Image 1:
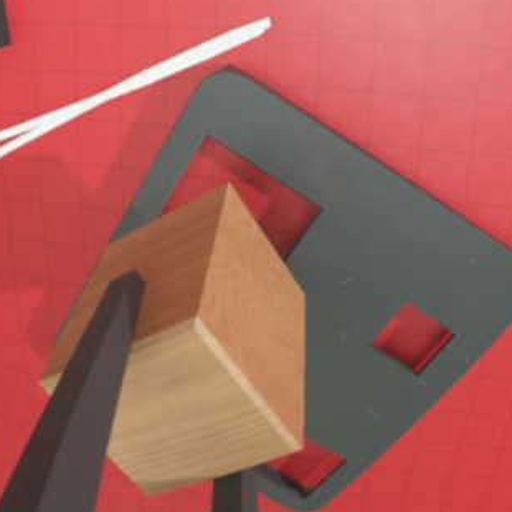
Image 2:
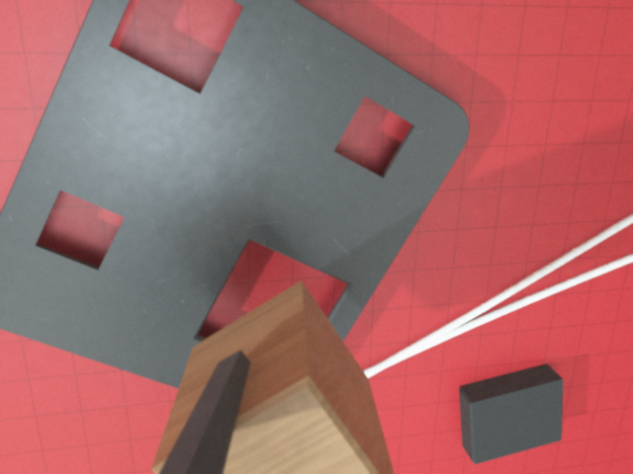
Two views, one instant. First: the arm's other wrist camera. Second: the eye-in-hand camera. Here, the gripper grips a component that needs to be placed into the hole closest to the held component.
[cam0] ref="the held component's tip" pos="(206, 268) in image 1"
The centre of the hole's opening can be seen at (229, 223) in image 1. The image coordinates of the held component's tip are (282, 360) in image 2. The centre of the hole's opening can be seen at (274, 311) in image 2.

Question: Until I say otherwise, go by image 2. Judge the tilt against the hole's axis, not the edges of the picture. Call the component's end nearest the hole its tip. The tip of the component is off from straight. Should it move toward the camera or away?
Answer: toward
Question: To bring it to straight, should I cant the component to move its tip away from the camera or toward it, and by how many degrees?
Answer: Tip toward the camera, 7°
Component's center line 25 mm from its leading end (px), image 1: (192, 327)
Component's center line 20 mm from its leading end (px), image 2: (281, 397)
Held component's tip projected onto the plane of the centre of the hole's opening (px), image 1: (234, 223)
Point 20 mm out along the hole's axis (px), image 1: (210, 251)
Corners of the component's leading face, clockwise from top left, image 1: (114, 244), (227, 185), (298, 290), (188, 339)
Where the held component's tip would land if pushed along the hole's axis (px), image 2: (269, 312)
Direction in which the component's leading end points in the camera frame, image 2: [-0.05, -0.27, 0.96]
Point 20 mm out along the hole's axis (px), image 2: (282, 341)
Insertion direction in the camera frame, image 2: [-0.20, -0.35, 0.91]
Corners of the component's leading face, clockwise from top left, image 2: (199, 346), (300, 284), (362, 375), (265, 432)
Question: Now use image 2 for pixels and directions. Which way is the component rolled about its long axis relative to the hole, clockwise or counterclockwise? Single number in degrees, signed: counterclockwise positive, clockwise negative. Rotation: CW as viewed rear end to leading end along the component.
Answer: -29
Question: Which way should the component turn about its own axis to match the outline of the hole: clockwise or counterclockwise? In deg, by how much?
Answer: Counterclockwise, 29 deg
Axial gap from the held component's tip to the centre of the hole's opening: 30.4 mm
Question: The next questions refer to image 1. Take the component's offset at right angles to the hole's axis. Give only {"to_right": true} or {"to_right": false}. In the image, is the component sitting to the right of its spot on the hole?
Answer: {"to_right": true}
